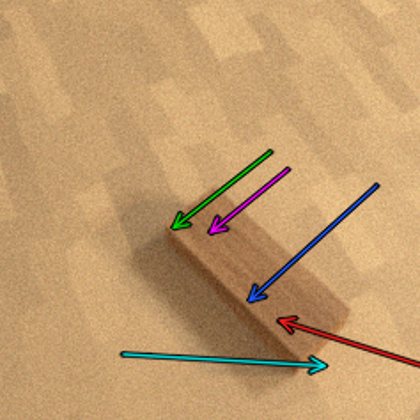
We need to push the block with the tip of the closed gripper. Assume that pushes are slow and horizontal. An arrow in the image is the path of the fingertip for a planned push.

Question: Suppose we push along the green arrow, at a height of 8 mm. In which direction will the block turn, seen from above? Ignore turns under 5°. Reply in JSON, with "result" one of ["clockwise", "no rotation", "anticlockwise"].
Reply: {"result": "anticlockwise"}
